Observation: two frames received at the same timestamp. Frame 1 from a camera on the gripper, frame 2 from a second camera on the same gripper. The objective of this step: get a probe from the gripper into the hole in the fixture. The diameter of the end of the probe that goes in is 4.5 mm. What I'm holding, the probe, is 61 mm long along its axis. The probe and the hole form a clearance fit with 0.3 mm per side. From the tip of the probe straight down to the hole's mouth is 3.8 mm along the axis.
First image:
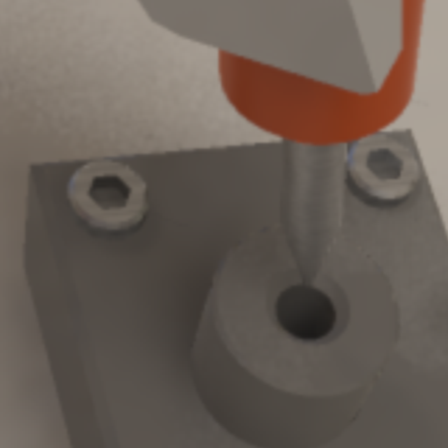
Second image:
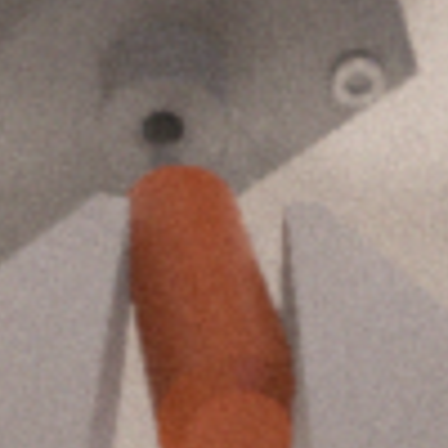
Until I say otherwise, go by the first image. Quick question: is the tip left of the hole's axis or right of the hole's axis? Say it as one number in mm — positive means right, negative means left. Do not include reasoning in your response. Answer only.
-0.7

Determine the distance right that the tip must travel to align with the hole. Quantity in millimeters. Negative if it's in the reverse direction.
0.7

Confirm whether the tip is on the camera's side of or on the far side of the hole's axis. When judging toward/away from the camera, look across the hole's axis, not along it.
camera's side

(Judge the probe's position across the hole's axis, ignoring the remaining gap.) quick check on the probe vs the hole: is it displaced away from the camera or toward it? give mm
toward the camera, 0.6 mm

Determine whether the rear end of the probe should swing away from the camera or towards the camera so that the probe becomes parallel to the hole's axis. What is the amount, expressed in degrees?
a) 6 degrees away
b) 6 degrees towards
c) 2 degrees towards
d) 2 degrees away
b

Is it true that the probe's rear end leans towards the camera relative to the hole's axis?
no

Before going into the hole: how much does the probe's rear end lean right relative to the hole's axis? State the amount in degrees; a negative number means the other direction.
-14

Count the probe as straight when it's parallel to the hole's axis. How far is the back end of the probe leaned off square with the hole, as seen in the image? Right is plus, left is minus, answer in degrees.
-14°
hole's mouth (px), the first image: (308, 306)
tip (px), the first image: (308, 283)
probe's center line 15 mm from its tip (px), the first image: (314, 131)
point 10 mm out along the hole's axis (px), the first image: (339, 237)
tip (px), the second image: (158, 148)
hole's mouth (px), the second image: (163, 133)
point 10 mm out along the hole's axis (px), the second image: (165, 187)
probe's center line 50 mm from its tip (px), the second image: (219, 371)
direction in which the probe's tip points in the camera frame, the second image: [-0.11, -0.44, 0.89]
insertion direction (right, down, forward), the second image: [-0.04, -0.65, 0.76]
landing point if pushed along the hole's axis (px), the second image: (157, 128)
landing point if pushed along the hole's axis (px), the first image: (297, 308)
